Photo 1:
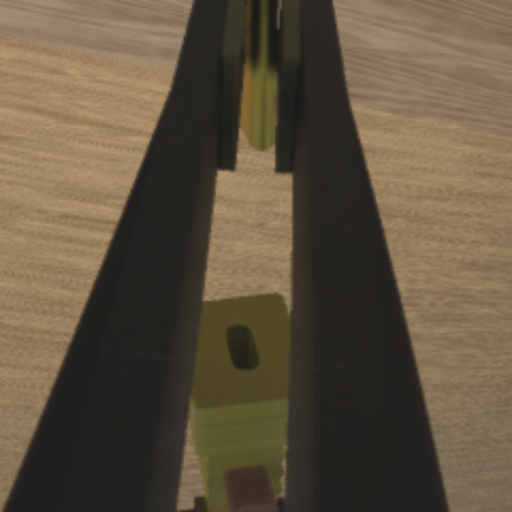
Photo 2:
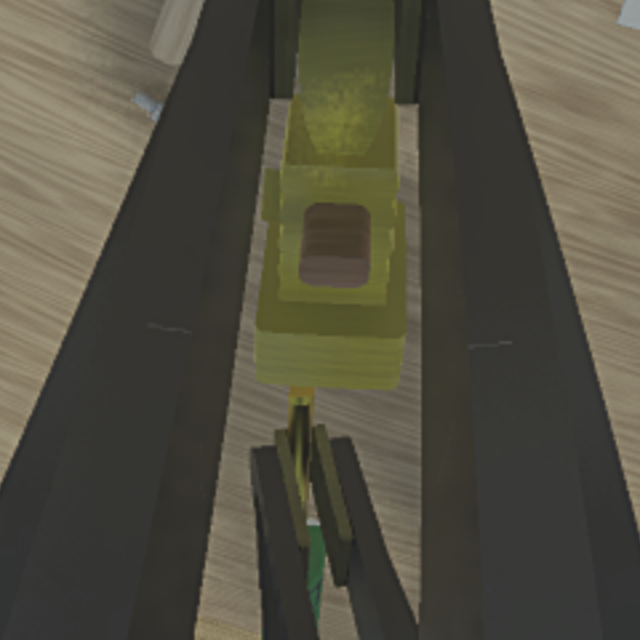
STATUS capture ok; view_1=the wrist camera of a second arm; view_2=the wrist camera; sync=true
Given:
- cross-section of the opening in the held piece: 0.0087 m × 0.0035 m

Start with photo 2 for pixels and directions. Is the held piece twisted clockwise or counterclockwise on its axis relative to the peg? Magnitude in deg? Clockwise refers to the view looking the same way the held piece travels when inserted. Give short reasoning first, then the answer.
Across its leading end, its midline runs from (263, 313) to (399, 320)
Matched to the peg, that would run from (263, 311) to (399, 322)
So it's rolled about 3° counterclockwise
Answer: Counterclockwise, 3°

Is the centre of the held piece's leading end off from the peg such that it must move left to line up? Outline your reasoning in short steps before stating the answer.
Leading end at (331, 317), peg at (302, 378)
Gap along the axis ≈ 25.7 mm
Pushed straight on, it lands at (322, 440)
Its miss has a component of 23.7 px right
Scale that way ≈ 7.64 px/mm
Offset = 23.7 / 7.64 = 3.1 mm
Answer: Yes

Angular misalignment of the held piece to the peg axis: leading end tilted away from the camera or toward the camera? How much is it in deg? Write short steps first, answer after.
If it were straight, the held piece would be seen about 40° from end-on
It's seen about 40° from end-on
Its rear end leans 40 - 40 = 0°
Answer: 0°

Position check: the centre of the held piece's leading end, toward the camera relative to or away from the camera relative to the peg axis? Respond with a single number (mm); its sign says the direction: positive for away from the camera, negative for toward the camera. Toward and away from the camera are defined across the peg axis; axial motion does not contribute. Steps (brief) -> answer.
Photo 2: leading end at (331, 317), peg at (302, 378)
Photo 1: leading end at (242, 346), peg at (256, 137)
Let g be the gap along the axis, d the offset away from photo 2's camera, and s the offset to the right in photo 2
s ≈ 3.1 mm
In photo 2 it looks 7.0 mm out along the axis: 0.6 g + 0.8 d - 0.01 s = 7.0
In photo 1 it looks 27.5 mm out along the axis: 0.86 g - 0.5 d + 0.1 s = 27.5
Solving: g = 25.6 mm, d = -10.4 mm
Answer: -10.4
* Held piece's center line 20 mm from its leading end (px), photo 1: (238, 441)
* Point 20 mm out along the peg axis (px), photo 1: (252, 262)
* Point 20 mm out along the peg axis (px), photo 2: (306, 282)
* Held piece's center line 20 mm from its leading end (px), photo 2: (339, 191)
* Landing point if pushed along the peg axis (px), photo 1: (246, 185)
